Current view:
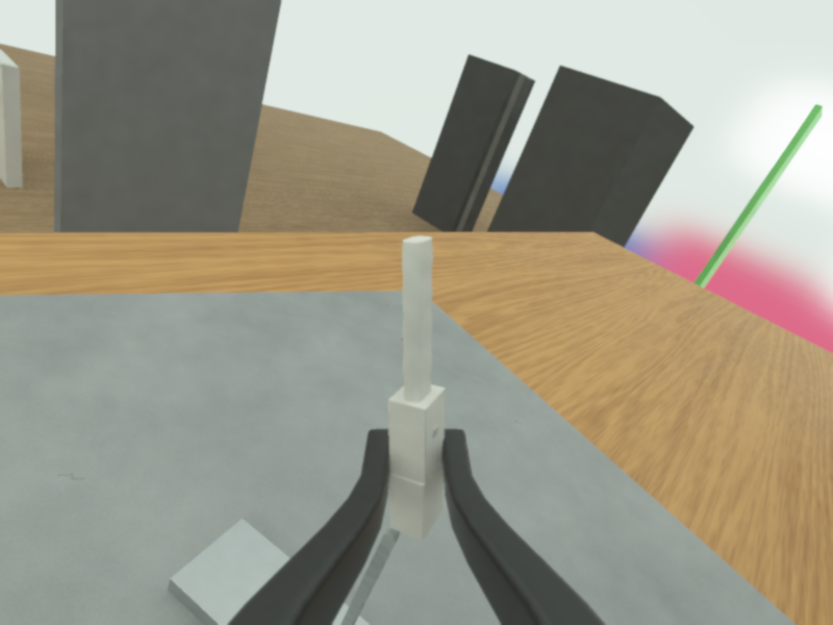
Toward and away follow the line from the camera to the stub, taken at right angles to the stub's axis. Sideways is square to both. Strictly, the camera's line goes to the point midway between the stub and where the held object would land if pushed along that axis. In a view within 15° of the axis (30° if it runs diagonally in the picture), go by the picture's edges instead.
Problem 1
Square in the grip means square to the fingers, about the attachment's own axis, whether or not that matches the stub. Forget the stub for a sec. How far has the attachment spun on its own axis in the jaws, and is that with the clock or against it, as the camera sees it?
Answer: 27 degrees with the clock
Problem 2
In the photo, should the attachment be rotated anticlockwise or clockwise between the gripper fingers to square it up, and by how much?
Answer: It should be rotated 27° anticlockwise between the fingers.
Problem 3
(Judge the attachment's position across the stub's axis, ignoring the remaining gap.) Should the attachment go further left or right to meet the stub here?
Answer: left
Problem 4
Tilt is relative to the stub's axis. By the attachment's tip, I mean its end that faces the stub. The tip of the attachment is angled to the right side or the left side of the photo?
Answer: It is angled to the right side.
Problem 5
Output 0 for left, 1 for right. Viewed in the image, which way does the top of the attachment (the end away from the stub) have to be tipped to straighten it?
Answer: 1
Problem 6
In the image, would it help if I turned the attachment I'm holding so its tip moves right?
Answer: No
